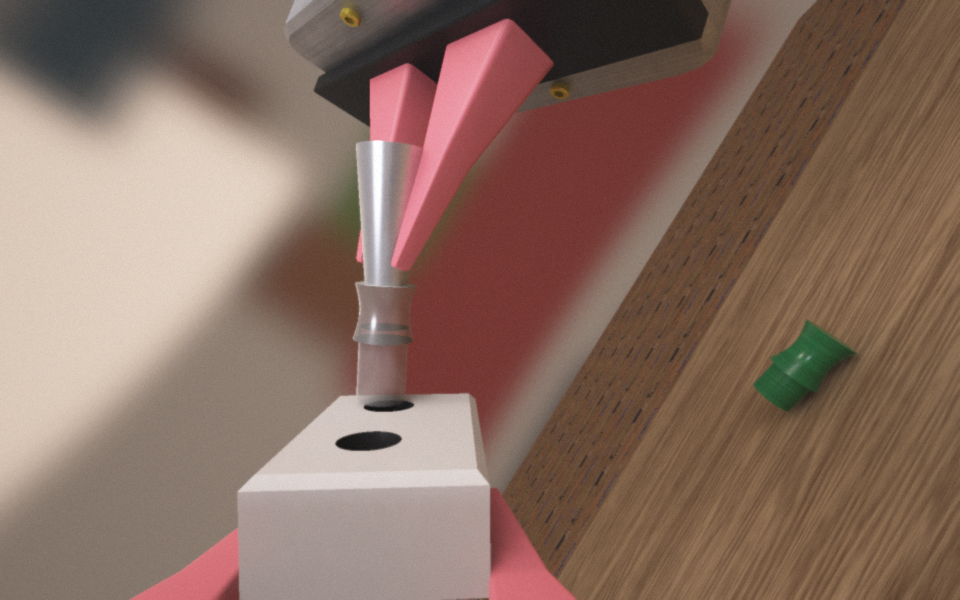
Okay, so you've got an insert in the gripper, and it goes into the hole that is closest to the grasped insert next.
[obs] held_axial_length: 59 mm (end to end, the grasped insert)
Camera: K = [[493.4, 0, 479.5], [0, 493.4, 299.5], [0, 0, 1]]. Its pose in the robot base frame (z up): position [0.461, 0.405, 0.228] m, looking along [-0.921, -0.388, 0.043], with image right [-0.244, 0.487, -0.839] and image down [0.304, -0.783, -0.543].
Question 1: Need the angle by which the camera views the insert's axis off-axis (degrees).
72.2 degrees
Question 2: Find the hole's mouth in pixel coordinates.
[389, 405]
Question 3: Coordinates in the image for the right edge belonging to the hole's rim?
[414, 404]
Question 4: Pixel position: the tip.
[380, 399]
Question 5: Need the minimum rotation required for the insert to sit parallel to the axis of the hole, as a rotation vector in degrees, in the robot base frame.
[5, -1, 4]
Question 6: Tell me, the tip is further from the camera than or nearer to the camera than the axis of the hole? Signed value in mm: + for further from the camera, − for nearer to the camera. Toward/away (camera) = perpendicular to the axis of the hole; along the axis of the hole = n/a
3.9
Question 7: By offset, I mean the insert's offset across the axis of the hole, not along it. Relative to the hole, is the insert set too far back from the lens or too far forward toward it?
Too far back from the lens, 3.9 mm.
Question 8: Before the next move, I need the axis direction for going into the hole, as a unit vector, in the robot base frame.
[0.28, -0.79, -0.55]
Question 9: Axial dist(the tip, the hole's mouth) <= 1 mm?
yes
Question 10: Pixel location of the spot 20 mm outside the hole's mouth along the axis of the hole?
[388, 320]
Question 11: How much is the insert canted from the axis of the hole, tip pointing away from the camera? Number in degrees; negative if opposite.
5.5
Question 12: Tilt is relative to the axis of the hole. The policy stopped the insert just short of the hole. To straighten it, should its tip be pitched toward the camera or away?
Its tip should be pitched toward the camera.
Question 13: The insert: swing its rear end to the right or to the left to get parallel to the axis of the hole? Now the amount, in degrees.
left, 3.3 degrees
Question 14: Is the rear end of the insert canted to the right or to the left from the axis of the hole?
right
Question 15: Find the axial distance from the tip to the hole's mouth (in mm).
0.8 mm
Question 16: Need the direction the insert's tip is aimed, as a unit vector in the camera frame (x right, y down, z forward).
[-0.07, 0.99, 0.11]
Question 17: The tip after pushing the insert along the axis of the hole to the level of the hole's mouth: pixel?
[380, 402]
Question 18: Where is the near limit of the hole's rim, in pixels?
[389, 411]
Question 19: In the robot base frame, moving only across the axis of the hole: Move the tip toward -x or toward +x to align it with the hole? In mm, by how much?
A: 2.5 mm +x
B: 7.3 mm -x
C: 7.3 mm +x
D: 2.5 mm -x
A
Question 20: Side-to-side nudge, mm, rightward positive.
1.9 mm
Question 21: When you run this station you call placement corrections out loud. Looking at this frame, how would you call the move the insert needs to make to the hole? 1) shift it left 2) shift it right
2
